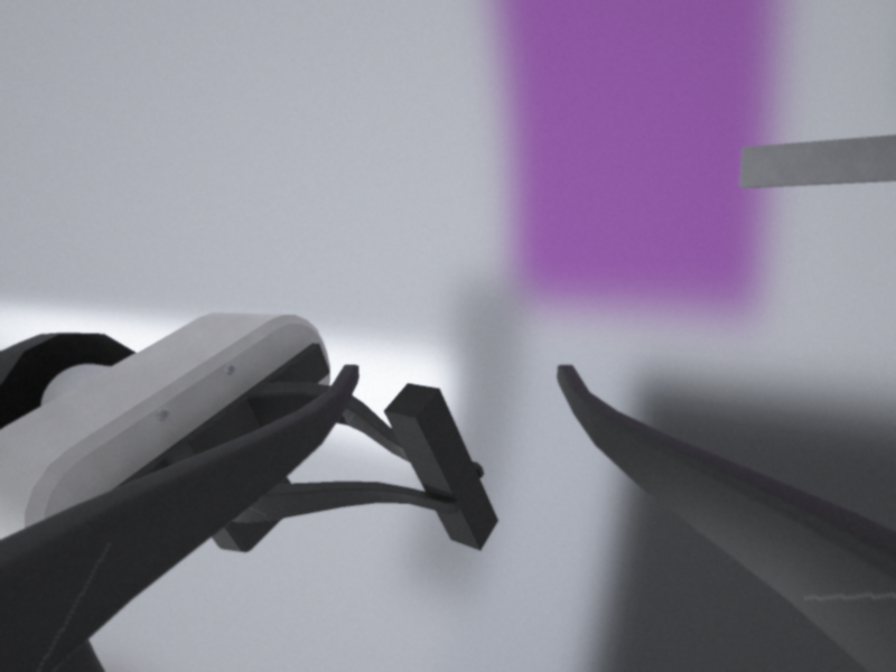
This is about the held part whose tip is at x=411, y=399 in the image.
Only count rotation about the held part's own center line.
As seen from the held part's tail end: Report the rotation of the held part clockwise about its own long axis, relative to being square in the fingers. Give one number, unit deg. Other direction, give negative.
-5
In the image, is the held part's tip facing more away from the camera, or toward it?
Toward
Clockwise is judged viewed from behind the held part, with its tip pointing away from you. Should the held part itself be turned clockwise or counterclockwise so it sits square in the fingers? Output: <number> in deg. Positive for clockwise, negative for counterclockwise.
+5
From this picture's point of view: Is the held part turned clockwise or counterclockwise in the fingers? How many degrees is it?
Clockwise, 5°
